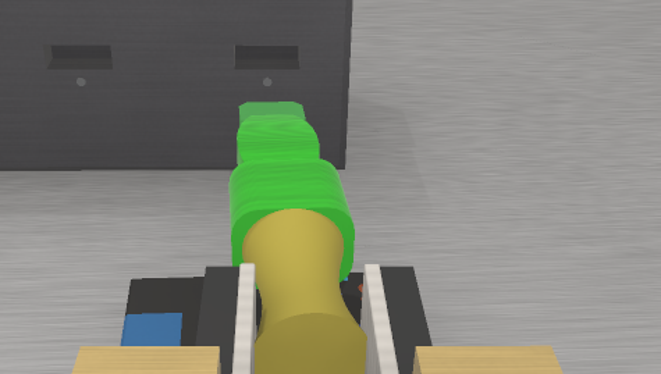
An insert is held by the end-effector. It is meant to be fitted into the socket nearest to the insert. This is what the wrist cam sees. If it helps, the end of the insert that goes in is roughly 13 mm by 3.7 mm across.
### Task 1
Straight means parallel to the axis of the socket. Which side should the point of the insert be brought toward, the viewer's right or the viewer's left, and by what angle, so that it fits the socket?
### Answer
The viewer's right, 3°
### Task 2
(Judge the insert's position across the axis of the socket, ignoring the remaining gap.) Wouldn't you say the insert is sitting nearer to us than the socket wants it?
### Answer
No
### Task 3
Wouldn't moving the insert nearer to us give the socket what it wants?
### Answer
Yes
